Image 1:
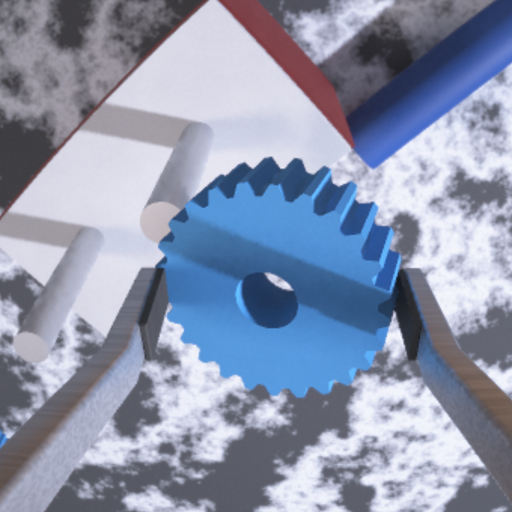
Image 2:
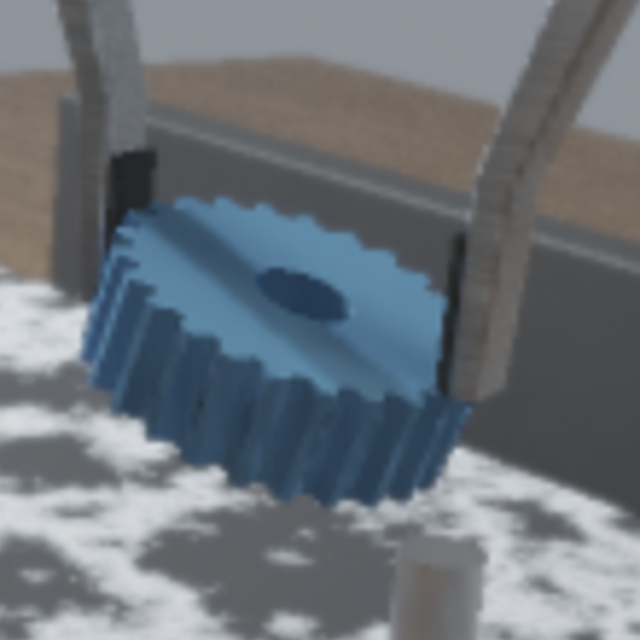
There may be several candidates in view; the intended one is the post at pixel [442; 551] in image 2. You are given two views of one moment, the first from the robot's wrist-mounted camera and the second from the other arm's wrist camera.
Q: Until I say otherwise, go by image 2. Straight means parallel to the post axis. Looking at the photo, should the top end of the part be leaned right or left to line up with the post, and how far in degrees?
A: Left, 15°

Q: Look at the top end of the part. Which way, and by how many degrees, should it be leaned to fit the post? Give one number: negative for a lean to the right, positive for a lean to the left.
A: +15°

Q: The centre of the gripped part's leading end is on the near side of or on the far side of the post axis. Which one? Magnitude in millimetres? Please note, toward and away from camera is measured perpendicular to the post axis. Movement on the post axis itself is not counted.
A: 18.4 mm to the far side

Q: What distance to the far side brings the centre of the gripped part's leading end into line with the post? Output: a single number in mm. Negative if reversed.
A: -18.4

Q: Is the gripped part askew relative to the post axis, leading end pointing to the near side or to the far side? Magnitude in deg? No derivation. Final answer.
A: 9° to the far side

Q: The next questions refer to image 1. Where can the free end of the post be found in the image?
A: x=162, y=223

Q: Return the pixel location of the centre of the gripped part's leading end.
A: x=289, y=264

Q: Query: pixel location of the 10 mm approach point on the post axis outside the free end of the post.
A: x=155, y=243

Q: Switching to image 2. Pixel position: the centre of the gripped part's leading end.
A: x=264, y=398

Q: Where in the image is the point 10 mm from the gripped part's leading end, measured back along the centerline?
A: x=289, y=334

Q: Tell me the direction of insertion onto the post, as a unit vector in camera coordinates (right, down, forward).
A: [-0.10, 0.94, 0.33]

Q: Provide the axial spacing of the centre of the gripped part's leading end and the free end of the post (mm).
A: 11.9

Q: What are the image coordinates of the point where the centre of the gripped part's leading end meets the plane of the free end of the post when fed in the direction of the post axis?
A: x=257, y=483

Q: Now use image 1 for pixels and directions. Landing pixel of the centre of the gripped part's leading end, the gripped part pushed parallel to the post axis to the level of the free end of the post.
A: x=288, y=240
